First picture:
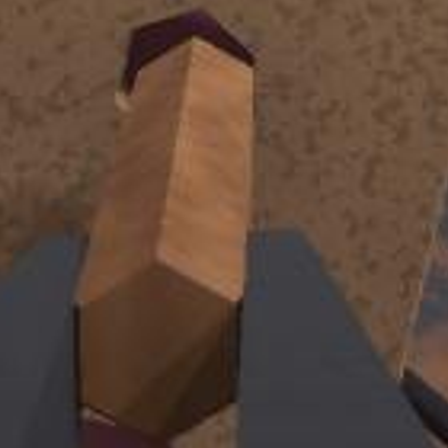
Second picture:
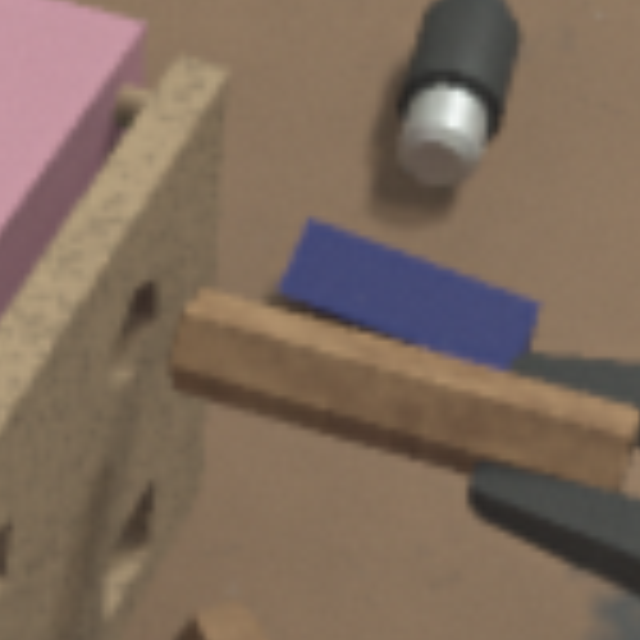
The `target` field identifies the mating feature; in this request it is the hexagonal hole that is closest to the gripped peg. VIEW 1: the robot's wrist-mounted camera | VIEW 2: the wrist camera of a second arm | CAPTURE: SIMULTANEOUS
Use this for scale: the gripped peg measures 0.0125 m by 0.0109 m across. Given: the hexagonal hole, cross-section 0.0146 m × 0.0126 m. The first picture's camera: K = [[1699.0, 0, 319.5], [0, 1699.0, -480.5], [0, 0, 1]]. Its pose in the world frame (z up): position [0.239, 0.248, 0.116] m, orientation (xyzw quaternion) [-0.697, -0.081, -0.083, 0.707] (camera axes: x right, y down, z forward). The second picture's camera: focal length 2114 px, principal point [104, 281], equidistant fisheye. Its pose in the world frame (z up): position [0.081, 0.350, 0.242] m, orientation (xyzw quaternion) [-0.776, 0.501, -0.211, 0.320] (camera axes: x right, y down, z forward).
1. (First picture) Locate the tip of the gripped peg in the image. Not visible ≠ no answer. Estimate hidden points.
[196, 101]
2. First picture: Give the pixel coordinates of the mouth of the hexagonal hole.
[185, 79]
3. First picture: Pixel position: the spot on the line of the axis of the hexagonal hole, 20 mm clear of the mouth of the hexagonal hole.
[168, 152]
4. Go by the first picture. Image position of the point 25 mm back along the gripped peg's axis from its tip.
[182, 193]
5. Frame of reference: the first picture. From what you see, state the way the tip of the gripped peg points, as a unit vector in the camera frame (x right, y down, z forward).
[-0.03, 0.05, 1.00]
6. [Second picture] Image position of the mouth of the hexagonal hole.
[134, 332]
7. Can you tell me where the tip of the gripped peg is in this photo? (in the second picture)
[185, 338]
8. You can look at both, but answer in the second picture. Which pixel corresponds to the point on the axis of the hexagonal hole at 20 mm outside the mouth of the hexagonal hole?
[293, 384]
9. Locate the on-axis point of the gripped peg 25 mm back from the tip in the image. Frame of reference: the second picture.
[387, 395]
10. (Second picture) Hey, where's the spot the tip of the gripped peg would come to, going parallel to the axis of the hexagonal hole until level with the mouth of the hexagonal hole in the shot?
[139, 323]
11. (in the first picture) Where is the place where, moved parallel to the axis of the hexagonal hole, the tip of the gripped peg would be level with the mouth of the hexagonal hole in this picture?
[200, 82]
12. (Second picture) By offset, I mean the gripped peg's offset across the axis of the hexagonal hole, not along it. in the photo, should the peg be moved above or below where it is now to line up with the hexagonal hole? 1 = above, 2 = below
2
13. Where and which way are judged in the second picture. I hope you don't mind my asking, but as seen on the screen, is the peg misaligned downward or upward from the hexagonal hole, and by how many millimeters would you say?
Upward, 1.1 mm
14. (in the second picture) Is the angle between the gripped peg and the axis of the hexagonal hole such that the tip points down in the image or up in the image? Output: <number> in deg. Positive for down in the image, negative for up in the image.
+2
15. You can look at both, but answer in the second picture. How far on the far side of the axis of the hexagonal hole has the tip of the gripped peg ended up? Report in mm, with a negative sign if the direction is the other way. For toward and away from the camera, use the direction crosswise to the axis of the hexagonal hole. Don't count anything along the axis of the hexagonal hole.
+0.9
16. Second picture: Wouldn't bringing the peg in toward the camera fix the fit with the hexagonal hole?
Yes
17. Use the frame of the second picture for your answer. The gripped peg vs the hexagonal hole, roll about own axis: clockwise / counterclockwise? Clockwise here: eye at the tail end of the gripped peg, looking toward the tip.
counterclockwise
